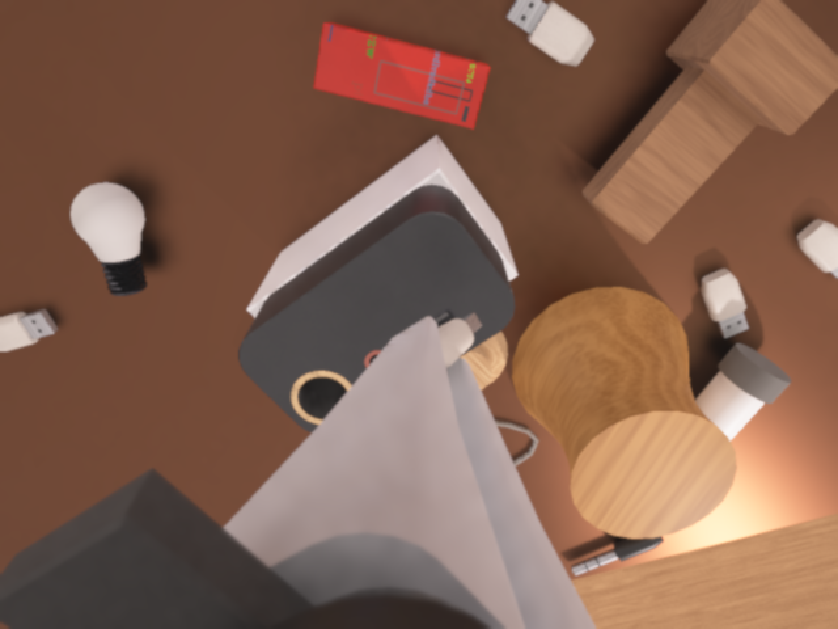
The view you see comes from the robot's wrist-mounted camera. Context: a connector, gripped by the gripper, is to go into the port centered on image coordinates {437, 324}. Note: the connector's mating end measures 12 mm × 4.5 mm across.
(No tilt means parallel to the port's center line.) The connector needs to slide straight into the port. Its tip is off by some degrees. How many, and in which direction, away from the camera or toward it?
11 degrees, away from the camera.
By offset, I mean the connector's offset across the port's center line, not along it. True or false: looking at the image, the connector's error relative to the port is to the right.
True
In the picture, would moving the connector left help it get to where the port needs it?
Yes
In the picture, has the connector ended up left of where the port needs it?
No
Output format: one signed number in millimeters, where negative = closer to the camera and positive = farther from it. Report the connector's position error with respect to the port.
-9.1
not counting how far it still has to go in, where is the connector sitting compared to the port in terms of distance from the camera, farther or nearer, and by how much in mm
nearer, 9.1 mm
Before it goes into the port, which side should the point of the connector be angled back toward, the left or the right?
It should be angled back toward the left.
